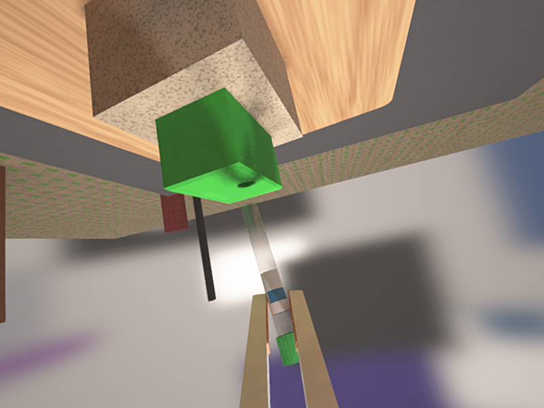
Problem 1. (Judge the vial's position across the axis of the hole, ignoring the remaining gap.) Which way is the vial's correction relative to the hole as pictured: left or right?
Right
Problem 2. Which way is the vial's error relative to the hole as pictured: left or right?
Left
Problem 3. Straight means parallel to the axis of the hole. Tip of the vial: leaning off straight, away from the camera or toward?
Away
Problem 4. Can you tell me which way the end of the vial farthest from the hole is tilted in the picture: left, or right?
Right
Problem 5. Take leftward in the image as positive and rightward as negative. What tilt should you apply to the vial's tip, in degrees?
-5°
